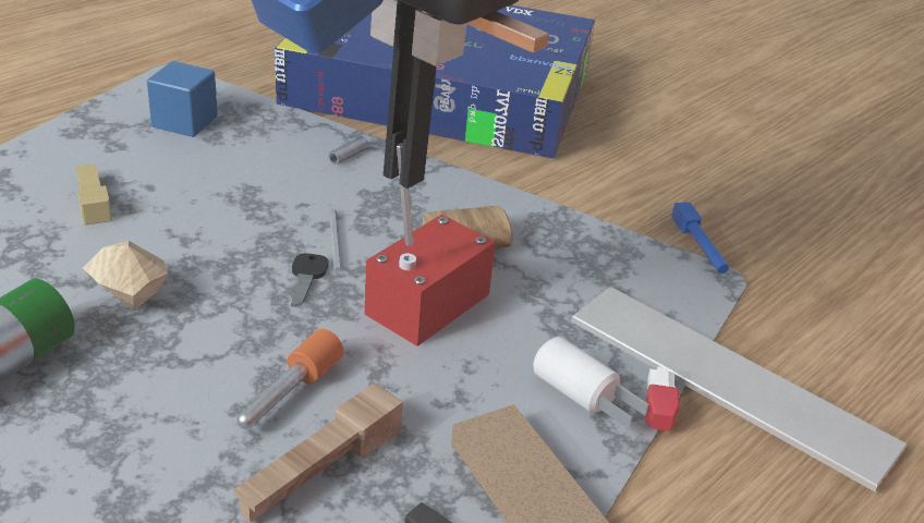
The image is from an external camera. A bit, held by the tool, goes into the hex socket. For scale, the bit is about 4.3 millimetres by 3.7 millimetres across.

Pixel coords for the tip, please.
(409, 243)
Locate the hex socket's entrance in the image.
(408, 258)
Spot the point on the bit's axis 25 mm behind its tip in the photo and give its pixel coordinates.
(405, 201)
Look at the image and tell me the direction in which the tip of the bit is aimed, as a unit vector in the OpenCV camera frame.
[0.04, 0.79, 0.62]
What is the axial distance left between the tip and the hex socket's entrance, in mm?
9.1
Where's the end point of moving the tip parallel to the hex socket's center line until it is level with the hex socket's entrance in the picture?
(408, 258)
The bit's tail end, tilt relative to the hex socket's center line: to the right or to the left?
Left
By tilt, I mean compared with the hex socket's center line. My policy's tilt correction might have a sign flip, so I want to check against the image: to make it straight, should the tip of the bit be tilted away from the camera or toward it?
The tip should be tilted toward the camera.
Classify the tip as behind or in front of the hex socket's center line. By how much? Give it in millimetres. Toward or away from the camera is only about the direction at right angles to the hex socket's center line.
0.5 mm in front
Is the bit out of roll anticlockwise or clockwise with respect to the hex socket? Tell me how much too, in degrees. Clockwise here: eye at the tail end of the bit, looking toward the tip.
Unclear from this view: somewhere between 11 deg clockwise and 38 deg anticlockwise. I'd look again from closer, or from another side.
